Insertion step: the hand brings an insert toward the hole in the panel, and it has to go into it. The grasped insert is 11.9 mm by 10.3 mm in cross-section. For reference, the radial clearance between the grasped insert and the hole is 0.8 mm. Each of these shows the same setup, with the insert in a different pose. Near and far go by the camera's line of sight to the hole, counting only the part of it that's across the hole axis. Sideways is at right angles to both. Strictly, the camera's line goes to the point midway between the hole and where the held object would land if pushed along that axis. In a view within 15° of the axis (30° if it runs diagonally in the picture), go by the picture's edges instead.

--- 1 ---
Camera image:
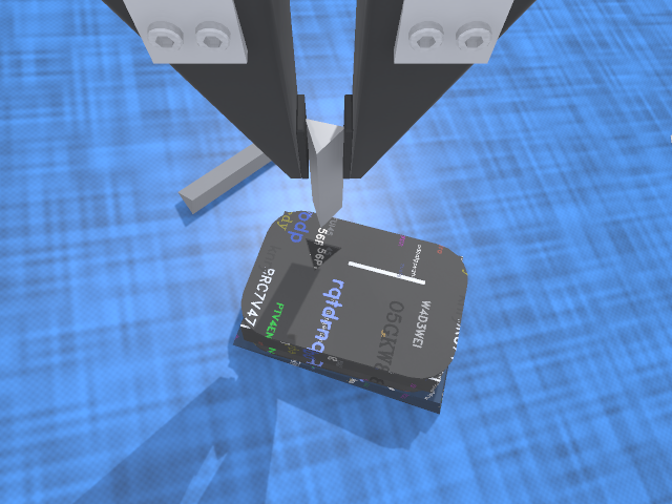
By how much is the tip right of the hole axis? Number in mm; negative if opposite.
1.1
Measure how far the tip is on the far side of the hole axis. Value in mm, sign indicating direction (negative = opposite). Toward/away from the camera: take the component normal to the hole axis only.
4.6
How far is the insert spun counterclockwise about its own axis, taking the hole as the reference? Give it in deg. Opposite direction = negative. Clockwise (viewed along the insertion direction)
2
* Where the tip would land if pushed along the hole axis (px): [323, 242]
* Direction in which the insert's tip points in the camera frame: [0.00, 0.30, 0.95]

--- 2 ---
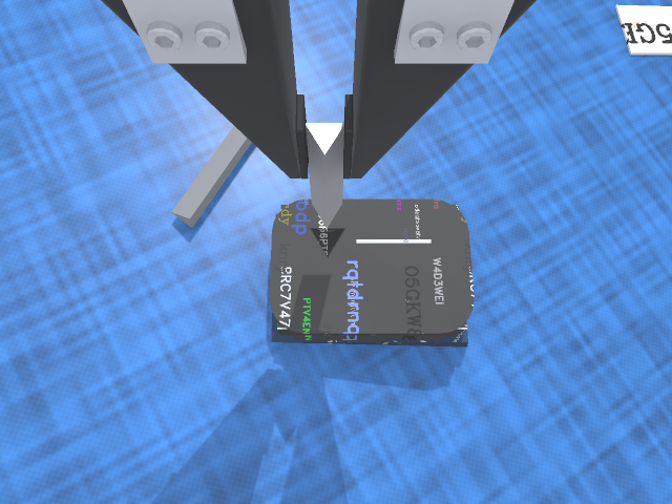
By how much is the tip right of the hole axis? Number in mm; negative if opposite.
0.0
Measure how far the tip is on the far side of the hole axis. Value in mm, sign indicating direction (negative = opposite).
0.0
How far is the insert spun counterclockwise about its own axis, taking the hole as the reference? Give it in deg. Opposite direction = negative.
0
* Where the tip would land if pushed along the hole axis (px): [327, 237]
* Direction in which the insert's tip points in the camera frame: [0.00, 0.30, 0.95]

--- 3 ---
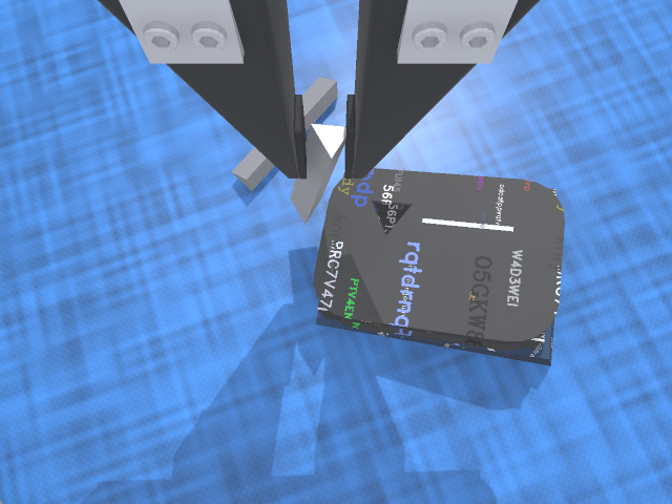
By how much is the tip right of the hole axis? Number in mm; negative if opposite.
-28.4
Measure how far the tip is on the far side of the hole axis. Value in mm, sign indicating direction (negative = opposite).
15.4
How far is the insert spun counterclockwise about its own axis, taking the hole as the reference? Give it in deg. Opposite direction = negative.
11
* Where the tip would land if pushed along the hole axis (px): [307, 210]
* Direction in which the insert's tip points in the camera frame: [-0.17, 0.26, 0.95]

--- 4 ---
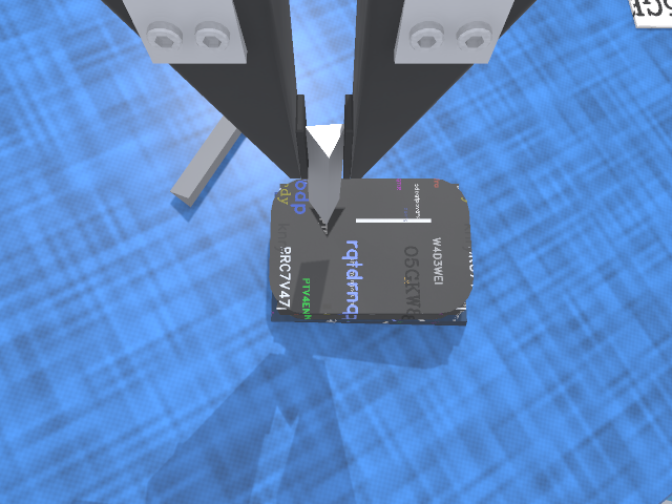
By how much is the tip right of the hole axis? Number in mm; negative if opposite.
-0.8
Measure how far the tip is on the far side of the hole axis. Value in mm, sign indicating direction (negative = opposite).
-5.2
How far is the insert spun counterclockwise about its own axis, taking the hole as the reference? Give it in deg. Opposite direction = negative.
5
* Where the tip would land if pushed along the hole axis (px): [325, 228]
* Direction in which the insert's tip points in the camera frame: [-0.02, 0.26, 0.96]

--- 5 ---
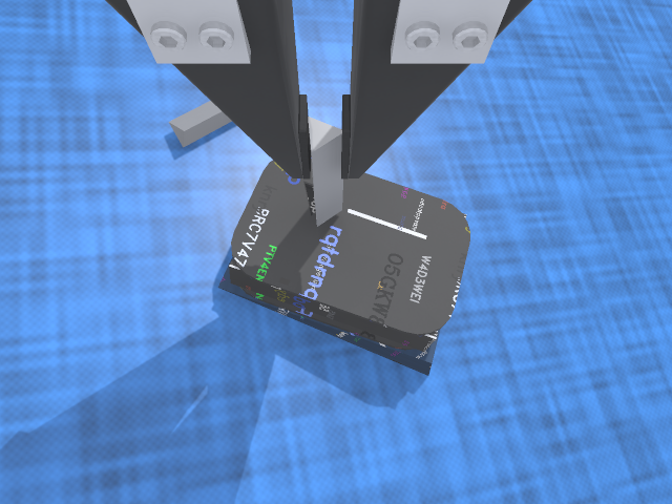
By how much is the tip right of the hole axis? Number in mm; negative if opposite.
3.3
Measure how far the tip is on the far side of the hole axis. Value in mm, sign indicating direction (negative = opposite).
-7.3
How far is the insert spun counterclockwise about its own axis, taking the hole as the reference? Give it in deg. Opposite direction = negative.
-6
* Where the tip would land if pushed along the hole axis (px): [324, 213]
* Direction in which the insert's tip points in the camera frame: [0.00, 0.30, 0.95]
